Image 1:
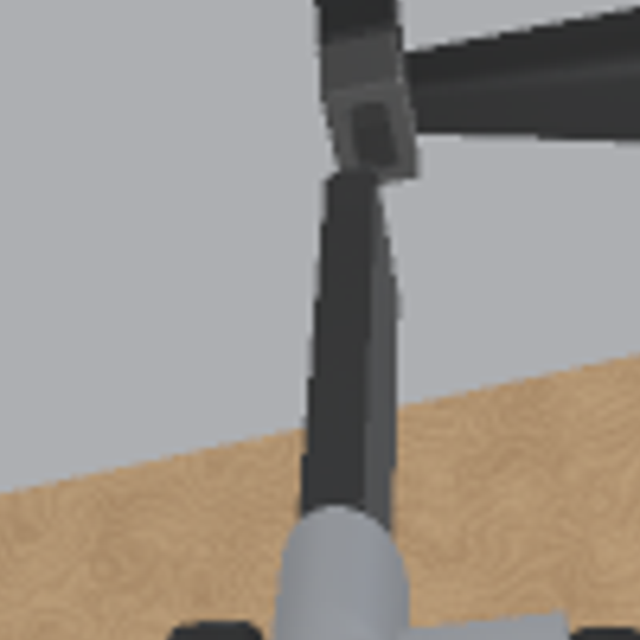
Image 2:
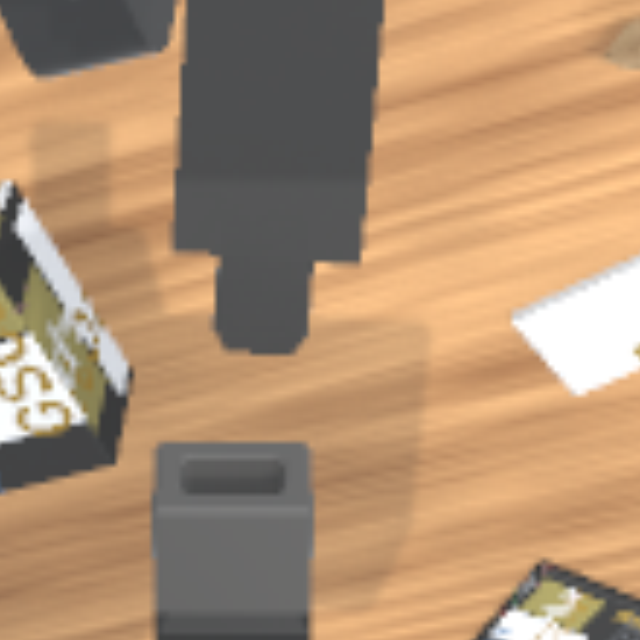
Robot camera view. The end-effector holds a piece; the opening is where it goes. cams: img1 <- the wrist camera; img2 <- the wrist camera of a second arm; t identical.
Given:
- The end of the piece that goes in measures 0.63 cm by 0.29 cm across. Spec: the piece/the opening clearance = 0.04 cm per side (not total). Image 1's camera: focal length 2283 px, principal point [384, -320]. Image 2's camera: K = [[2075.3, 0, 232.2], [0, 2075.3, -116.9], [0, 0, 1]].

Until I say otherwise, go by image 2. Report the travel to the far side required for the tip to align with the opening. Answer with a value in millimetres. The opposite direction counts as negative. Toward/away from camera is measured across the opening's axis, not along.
-1
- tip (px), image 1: [364, 186]
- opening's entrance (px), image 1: [371, 138]
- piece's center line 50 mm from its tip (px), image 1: [344, 587]
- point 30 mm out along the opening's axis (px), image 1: [391, 347]
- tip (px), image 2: [259, 345]
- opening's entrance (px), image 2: [232, 473]
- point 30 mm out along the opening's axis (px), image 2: [232, 85]
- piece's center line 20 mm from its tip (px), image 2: [279, 71]
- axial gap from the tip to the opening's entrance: 10 mm
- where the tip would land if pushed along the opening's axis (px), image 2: [258, 466]
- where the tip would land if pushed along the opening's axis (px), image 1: [359, 124]
